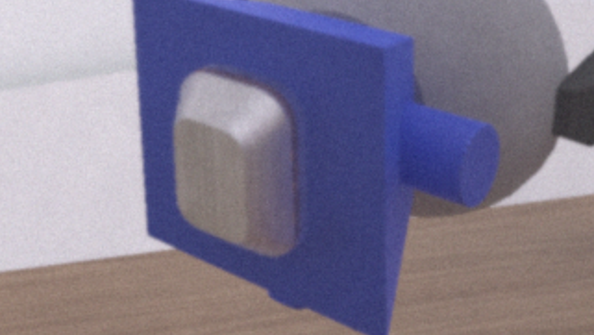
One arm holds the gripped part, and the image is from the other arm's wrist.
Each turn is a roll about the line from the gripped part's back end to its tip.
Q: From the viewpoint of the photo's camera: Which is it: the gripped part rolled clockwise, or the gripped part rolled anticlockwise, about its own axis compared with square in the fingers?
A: Anticlockwise
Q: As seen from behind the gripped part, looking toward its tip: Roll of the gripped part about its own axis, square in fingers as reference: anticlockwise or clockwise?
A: Clockwise
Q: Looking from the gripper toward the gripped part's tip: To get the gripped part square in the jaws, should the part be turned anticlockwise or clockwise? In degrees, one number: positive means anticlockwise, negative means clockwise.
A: 4
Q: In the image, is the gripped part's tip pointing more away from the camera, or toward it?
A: Toward
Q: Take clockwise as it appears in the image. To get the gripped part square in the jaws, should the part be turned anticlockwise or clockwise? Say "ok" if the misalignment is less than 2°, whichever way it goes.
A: Clockwise
